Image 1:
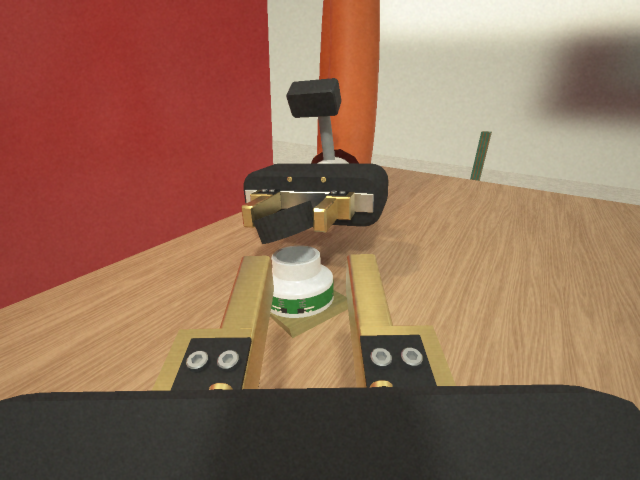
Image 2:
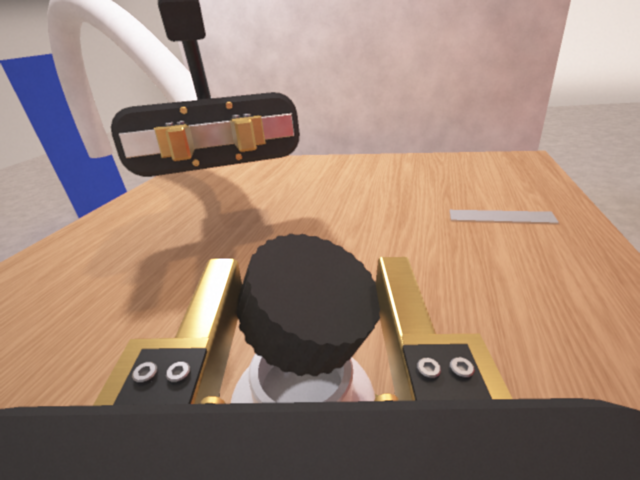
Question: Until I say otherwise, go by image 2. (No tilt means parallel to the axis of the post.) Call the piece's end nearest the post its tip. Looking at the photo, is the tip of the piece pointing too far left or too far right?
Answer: It's pointing too far left.
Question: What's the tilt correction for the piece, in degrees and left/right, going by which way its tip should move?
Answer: 20° right
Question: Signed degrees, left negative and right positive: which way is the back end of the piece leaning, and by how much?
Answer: +20°
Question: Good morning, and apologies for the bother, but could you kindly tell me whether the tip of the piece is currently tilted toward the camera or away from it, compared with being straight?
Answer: Away
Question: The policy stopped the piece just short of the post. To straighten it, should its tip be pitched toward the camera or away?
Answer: Its tip should be pitched toward the camera.
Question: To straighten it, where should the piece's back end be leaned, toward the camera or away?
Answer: It should be leaned away from the camera.
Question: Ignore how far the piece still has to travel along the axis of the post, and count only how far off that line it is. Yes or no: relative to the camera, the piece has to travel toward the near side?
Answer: Yes
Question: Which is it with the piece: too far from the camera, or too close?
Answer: Too far from the camera, 7.2 mm.
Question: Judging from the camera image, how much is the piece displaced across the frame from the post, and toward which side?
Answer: 1.1 mm toward the right
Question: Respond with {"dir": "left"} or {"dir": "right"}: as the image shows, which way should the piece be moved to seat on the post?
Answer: {"dir": "left"}
